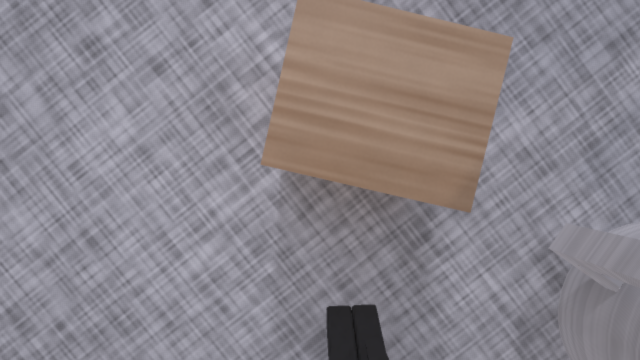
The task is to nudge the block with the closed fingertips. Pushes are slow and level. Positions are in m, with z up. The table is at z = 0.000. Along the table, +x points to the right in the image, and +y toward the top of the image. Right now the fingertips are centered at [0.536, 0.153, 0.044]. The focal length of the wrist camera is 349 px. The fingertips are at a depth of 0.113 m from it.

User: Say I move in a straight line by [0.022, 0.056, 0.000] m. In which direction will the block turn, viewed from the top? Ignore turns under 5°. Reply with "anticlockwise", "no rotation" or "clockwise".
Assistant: anticlockwise

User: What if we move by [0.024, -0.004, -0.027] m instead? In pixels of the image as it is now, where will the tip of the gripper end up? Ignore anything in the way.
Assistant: [402, 297]

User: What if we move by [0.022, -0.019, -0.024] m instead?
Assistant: [399, 338]

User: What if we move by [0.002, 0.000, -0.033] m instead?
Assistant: [346, 282]

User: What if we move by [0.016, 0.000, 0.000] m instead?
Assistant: [399, 317]
